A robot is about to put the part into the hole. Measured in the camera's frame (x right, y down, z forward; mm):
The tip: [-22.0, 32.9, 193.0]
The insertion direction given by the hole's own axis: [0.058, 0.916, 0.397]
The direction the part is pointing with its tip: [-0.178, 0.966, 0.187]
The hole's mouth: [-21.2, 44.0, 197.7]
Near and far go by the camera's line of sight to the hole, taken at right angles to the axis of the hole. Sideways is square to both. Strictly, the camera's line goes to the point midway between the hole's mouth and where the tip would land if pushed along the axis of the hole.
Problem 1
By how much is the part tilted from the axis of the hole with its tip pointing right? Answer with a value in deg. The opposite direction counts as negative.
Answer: -15
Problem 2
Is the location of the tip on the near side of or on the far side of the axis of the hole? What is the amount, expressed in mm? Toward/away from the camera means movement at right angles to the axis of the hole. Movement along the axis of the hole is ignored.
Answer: 0 mm
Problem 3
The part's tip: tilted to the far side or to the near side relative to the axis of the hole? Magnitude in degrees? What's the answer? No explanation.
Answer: Near side, 10°
